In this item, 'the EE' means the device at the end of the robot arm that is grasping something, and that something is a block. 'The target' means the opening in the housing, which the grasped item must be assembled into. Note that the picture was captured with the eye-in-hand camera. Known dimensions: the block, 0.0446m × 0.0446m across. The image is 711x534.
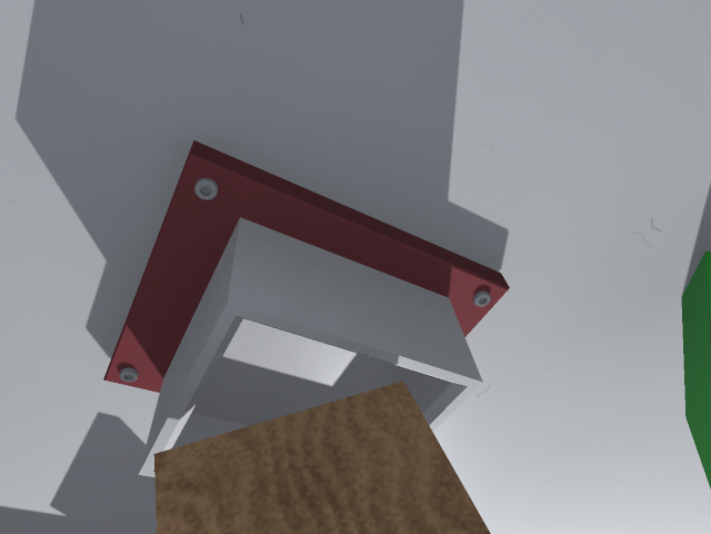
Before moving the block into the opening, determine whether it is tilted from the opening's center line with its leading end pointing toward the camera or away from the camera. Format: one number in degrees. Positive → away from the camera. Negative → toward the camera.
1
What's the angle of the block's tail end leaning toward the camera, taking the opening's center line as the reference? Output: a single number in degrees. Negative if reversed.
1
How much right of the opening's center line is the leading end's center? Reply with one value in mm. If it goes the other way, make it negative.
-2
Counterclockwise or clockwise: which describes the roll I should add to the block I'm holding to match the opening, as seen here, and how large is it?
Clockwise, 29°.
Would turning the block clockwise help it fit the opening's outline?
Yes.
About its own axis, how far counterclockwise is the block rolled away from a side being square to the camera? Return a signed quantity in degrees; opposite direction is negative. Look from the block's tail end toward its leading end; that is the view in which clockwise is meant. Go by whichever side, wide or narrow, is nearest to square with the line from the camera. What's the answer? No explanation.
-5
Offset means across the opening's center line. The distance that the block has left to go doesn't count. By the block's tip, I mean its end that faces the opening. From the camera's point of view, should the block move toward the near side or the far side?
Toward the near side.
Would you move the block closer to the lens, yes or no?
Yes
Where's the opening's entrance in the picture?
[305, 429]
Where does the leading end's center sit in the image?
[296, 482]
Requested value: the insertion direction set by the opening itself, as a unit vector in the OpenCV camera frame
[-0.11, -0.60, 0.79]
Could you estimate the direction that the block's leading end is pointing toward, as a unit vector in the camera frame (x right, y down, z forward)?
[-0.34, -0.56, 0.75]
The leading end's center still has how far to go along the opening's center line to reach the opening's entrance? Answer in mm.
11 mm
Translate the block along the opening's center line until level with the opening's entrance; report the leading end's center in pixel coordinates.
[295, 436]
